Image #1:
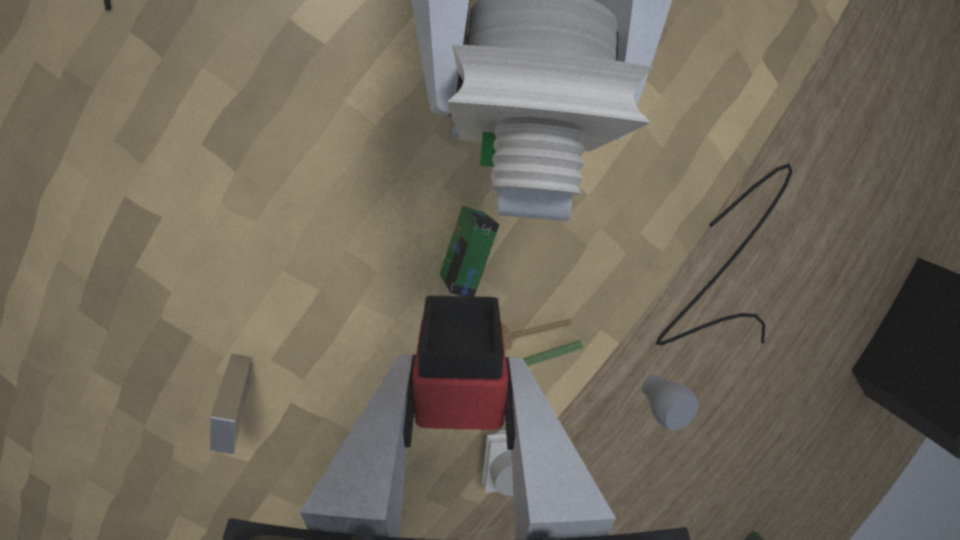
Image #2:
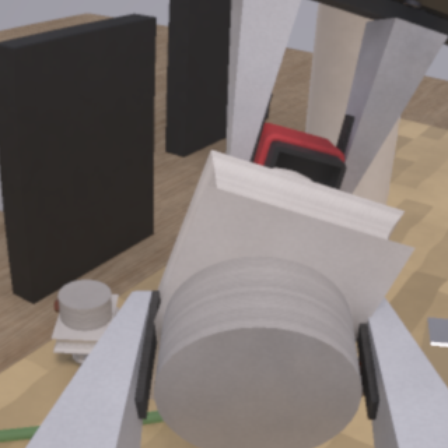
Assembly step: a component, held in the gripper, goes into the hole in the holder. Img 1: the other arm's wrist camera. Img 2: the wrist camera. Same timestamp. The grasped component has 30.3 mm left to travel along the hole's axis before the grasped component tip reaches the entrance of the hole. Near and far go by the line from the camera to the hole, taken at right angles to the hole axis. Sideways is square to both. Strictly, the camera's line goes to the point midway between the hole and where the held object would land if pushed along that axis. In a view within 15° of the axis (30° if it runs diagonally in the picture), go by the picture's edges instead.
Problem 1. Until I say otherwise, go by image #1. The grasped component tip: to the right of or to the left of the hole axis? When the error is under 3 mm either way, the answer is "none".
Right
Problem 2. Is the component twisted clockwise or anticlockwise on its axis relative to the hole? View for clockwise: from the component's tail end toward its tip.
Clockwise
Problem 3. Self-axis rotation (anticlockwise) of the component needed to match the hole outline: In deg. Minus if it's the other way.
3
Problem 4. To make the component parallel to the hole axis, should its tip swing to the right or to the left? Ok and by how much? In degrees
Right, 2°
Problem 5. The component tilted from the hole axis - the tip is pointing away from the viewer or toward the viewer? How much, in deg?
Toward, 18°
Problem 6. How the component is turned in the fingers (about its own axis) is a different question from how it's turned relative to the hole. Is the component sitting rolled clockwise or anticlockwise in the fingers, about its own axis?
Clockwise
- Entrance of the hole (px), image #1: [461, 322]
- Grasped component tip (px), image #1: [529, 216]
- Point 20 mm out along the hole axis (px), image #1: [463, 253]
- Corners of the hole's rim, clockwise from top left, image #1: [430, 297], [493, 299], [498, 352], [423, 350]
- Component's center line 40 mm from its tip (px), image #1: [541, 55]
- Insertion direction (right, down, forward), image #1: [-0.04, 0.90, 0.43]
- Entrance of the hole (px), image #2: [296, 205]
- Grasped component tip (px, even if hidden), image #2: [257, 230]
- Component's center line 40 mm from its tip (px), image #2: [257, 360]
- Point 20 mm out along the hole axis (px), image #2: [311, 231]
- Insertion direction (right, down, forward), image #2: [-0.18, -0.29, 0.94]
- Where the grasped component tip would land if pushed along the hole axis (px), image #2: [242, 190]
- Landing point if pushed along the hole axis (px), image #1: [520, 324]
